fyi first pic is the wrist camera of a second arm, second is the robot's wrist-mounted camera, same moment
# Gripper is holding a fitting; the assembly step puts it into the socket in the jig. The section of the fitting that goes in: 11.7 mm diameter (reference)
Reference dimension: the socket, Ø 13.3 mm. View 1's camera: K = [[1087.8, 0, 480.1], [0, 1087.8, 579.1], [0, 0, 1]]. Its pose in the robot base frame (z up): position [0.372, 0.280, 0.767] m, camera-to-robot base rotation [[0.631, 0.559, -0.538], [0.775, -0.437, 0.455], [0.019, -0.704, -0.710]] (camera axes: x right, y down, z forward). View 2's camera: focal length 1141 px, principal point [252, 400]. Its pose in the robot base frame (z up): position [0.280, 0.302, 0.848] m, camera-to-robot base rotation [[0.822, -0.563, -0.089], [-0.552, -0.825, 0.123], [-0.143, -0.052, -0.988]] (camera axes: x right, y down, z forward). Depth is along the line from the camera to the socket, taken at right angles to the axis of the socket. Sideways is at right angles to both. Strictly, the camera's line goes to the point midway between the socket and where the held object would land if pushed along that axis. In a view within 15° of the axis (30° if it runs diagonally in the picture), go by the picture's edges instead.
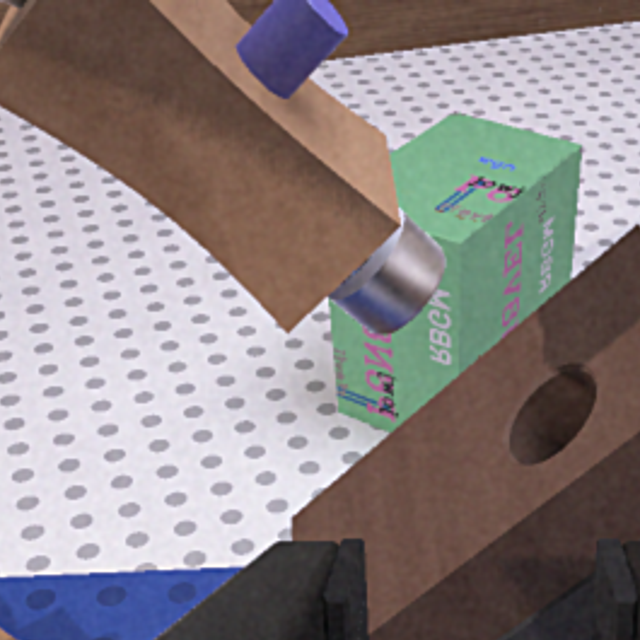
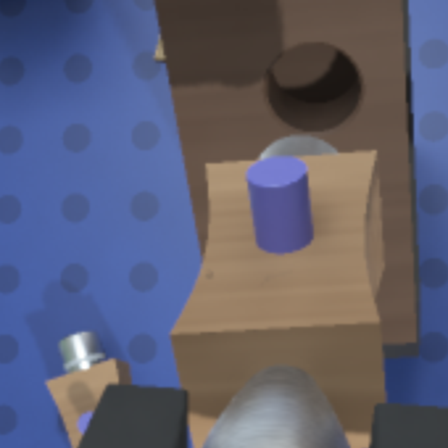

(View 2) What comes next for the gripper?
Shift the fitting 1 mm right. Then push it straight in.
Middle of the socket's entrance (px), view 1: [548, 414]
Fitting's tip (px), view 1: [407, 291]
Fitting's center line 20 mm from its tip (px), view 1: [260, 163]
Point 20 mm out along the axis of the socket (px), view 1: [432, 312]
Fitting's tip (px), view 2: [300, 175]
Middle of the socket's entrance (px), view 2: [313, 91]
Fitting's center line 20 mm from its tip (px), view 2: [293, 262]
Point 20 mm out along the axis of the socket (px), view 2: [307, 159]
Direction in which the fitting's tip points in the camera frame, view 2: [0.07, -0.64, 0.76]
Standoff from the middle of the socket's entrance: 23 mm
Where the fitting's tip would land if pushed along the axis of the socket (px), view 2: [308, 93]
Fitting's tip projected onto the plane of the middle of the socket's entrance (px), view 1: [545, 412]
